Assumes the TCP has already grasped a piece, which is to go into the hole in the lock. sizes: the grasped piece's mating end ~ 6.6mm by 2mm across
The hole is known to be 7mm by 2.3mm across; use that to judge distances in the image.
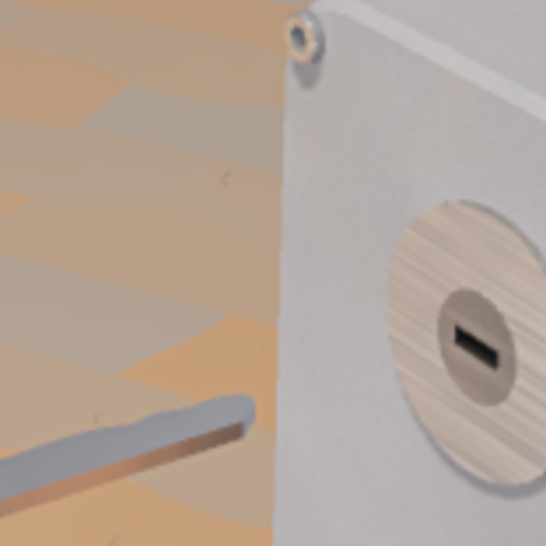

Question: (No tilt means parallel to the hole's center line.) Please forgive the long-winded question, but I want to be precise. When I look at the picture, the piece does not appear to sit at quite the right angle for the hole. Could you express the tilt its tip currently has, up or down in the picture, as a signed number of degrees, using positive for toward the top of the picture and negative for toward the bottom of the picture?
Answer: -2°

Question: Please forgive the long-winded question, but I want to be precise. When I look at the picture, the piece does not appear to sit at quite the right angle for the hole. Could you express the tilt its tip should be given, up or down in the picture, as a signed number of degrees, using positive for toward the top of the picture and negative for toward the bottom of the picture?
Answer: +2°

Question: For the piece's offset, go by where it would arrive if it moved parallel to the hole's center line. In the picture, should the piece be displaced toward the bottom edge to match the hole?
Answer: Yes

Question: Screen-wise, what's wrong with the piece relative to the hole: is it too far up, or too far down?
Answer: It's too far up on the screen.

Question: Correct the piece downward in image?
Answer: Yes

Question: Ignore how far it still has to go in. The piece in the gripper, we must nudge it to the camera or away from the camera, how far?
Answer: To the camera, 3.0 mm.

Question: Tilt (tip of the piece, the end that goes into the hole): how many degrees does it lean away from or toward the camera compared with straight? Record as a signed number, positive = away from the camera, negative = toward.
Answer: -3°
